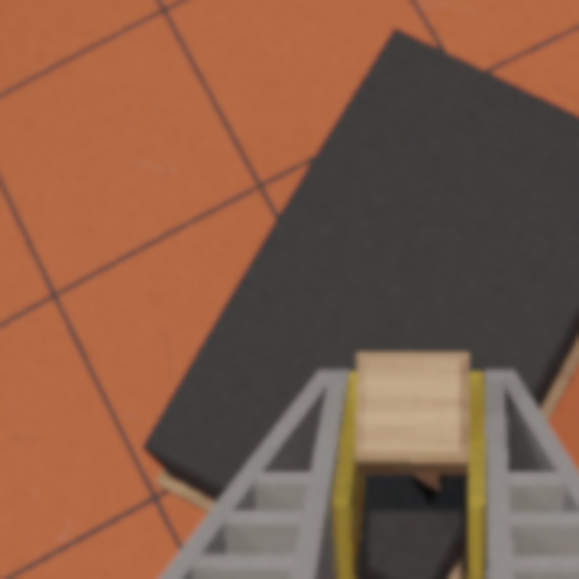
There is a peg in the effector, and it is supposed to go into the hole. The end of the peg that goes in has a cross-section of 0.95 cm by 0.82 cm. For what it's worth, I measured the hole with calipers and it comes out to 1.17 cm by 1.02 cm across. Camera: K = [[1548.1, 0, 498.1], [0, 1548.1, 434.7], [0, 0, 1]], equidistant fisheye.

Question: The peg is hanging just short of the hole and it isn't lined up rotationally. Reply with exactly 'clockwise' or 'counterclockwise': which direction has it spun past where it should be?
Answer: counterclockwise
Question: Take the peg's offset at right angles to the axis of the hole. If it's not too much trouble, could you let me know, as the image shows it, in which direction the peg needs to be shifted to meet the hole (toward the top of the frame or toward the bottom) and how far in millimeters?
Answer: Toward the top of the frame, 1.7 mm
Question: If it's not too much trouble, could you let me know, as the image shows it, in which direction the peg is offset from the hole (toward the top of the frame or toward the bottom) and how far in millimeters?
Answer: Toward the bottom of the frame, 1.7 mm
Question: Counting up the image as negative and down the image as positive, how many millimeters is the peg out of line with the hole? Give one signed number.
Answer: +1.7 mm
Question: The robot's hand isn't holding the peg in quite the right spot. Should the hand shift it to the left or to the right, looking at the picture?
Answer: It should shift it to the right.
